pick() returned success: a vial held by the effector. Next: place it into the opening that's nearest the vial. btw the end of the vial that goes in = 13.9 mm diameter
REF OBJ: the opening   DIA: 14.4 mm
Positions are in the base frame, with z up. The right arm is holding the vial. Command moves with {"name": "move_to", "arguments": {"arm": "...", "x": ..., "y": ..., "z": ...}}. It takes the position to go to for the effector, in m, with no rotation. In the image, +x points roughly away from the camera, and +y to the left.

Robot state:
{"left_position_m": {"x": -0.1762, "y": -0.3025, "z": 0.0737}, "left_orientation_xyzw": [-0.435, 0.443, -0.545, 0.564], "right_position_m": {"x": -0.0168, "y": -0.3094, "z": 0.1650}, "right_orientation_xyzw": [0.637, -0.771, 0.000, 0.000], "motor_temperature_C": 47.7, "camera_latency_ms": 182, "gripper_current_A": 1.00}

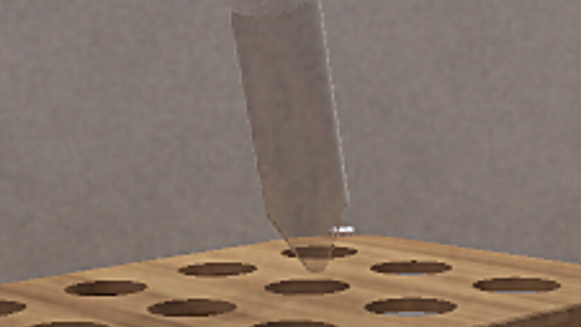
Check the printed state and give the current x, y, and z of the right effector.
{"x": -0.0168, "y": -0.3094, "z": 0.1650}

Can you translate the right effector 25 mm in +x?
{"name": "move_to", "arguments": {"arm": "right", "x": 0.0082, "y": -0.3094, "z": 0.1650}}
